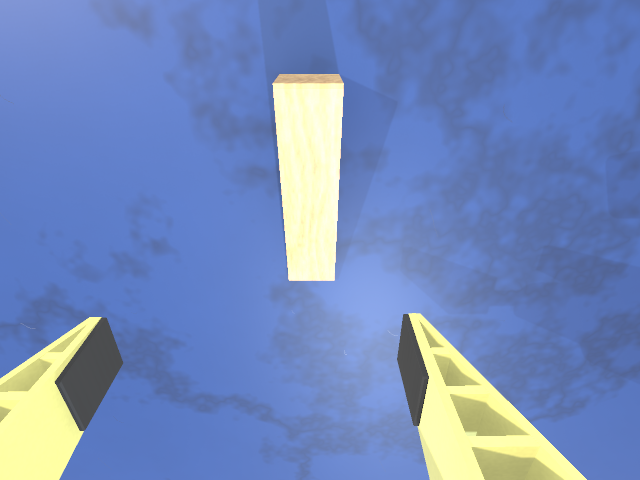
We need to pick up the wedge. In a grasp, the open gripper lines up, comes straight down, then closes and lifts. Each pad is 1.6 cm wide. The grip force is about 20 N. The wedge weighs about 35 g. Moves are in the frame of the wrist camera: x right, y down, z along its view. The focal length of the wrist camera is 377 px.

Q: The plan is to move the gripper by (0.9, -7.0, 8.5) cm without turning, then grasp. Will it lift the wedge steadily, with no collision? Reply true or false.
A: true

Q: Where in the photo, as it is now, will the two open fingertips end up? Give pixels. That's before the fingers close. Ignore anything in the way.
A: (231, 147) and (381, 146)
